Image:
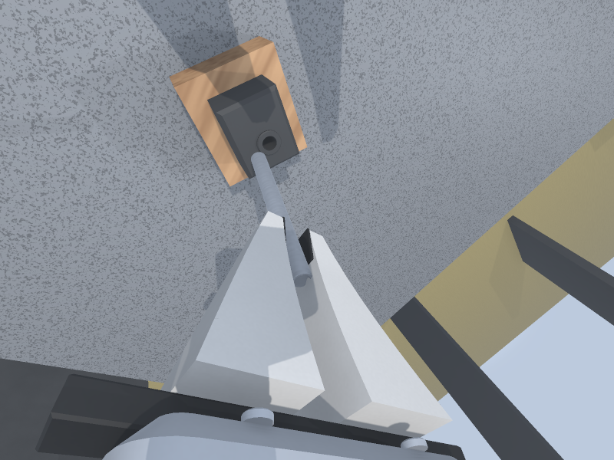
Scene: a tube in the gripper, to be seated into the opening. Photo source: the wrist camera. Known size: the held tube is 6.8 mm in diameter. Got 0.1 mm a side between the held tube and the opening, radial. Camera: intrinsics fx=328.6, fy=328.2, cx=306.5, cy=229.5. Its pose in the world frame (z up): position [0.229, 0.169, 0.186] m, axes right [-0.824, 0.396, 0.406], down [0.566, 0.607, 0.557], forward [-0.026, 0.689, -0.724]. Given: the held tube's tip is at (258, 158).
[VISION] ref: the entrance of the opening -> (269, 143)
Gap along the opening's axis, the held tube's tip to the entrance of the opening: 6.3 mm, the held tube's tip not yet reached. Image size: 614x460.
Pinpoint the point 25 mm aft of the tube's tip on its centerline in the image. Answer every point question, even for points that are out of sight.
(270, 191)
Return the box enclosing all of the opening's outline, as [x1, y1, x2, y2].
[262, 136, 276, 150]
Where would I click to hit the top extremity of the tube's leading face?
(257, 152)
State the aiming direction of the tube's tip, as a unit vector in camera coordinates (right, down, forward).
[-0.29, -0.67, 0.68]
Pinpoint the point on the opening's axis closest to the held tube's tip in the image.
(274, 148)
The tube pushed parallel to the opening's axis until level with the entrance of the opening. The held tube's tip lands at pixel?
(254, 153)
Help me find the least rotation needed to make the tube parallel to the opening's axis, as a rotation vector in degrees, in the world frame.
[3, -9, 0]
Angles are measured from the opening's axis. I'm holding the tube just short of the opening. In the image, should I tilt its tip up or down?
Down
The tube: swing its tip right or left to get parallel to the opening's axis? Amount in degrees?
7° left
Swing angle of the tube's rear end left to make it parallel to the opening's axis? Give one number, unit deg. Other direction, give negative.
-7
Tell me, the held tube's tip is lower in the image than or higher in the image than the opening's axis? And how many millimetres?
3.5 mm lower
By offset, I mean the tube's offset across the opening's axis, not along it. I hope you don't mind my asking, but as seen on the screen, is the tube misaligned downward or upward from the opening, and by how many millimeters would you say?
Downward, 3.5 mm
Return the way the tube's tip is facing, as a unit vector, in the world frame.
[-0.16, -0.05, -0.99]
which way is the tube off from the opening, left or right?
left
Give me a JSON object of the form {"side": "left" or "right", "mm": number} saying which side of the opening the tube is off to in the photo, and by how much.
{"side": "left", "mm": 7.8}
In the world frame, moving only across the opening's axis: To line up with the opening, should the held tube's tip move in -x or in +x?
-x
